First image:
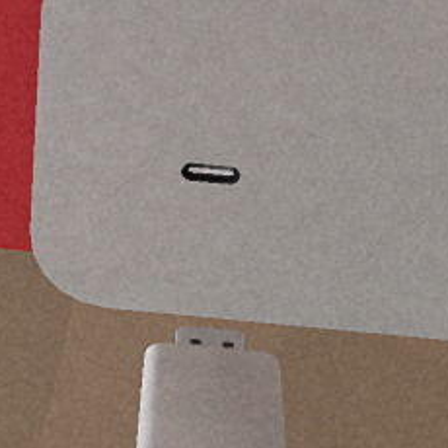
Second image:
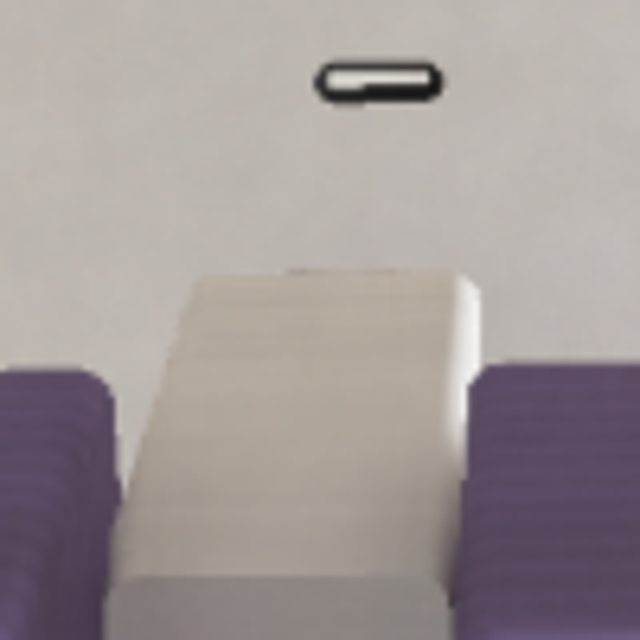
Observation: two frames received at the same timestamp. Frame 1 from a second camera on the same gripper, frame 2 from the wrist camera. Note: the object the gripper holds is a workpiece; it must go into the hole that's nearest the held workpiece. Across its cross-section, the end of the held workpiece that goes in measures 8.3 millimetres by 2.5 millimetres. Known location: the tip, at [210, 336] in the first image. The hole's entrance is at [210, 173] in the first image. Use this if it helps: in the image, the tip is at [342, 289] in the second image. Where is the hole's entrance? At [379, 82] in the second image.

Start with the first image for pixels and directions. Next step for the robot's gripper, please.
It's lined up and straight, so push it straight in.

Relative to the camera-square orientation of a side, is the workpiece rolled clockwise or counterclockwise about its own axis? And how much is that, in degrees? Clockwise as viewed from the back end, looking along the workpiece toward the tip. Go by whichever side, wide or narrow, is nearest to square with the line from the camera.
clockwise, 6°
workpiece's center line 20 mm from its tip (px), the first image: [210, 446]
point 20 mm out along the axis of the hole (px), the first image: [210, 240]
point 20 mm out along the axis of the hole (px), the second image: [363, 168]
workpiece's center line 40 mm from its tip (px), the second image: [286, 605]
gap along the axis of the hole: 42.4 mm
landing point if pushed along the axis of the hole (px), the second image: [379, 82]
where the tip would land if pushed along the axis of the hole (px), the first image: [210, 173]
